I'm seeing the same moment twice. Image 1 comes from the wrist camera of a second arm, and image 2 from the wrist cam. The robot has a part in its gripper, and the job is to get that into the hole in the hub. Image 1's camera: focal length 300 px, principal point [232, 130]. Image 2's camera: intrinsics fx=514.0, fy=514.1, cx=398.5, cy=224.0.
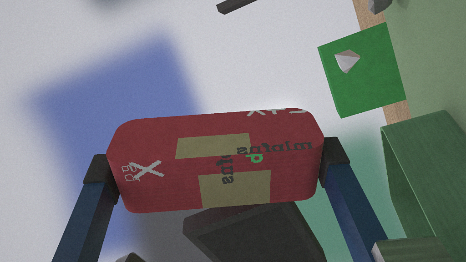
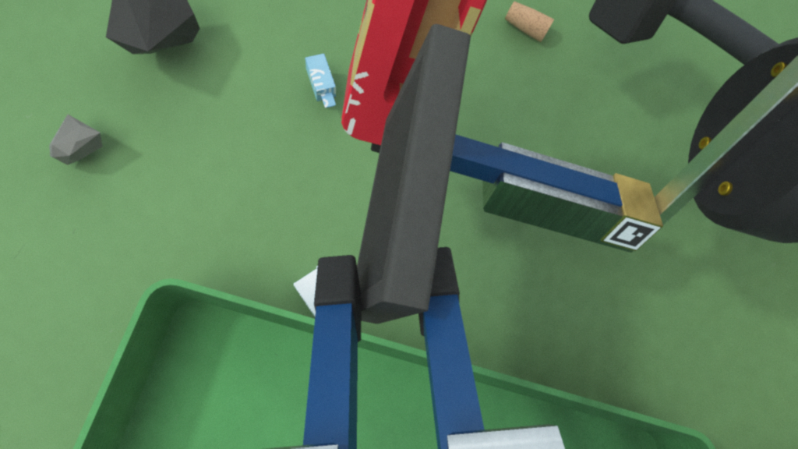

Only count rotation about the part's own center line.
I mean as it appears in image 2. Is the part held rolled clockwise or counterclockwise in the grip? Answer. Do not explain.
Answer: clockwise
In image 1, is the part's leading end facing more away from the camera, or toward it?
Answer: toward
